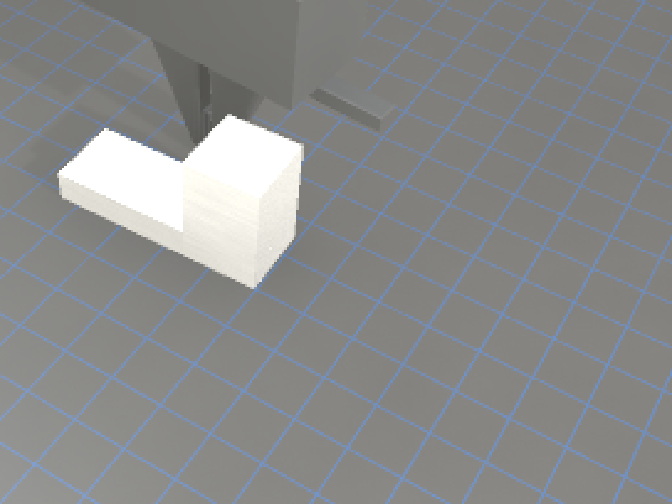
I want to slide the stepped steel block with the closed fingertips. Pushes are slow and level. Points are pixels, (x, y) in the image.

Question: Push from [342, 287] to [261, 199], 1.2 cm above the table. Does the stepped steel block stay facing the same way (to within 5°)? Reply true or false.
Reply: false
